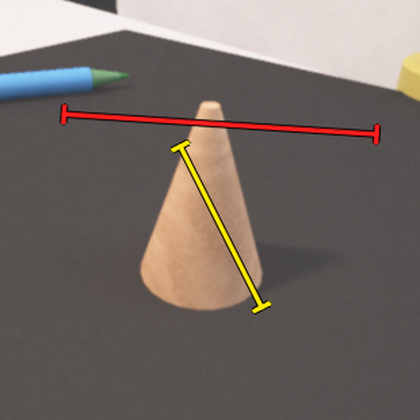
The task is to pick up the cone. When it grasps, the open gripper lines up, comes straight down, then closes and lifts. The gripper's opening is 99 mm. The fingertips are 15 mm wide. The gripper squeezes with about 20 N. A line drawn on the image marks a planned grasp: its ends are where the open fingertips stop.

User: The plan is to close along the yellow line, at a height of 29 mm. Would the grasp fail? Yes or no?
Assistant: No
